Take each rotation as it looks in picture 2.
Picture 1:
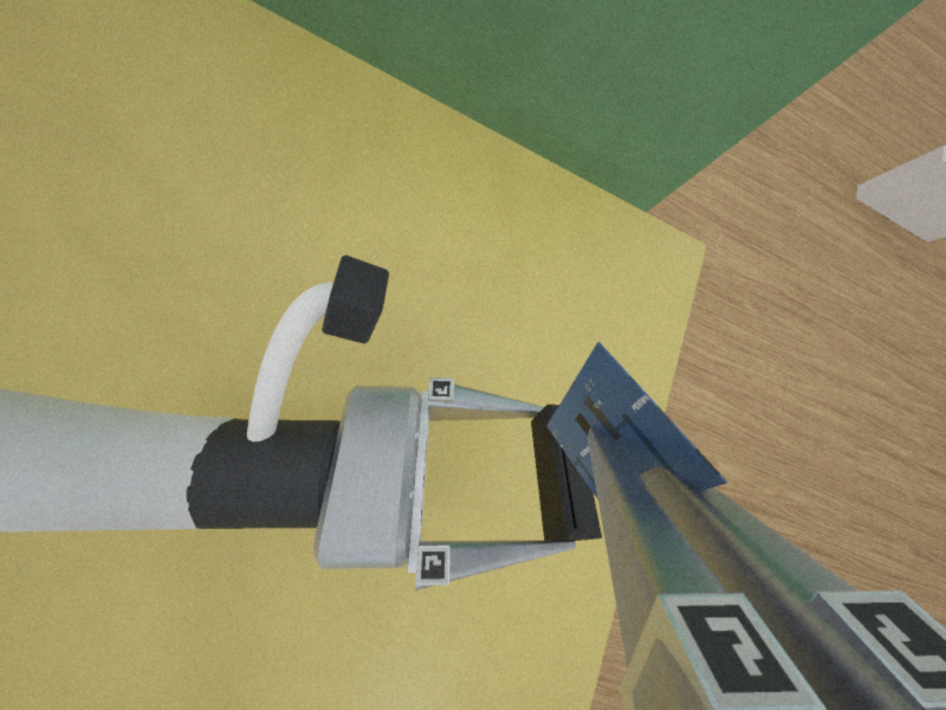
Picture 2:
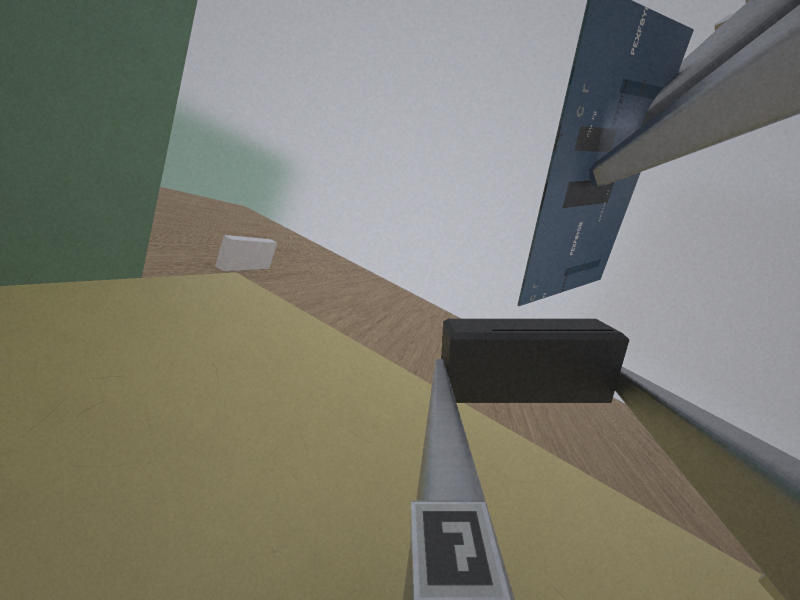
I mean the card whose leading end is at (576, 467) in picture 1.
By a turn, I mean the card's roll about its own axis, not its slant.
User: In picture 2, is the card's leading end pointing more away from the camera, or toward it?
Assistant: Away

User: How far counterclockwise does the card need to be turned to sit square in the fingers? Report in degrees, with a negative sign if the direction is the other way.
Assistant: -28

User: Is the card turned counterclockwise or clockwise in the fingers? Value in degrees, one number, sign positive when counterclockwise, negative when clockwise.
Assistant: 28
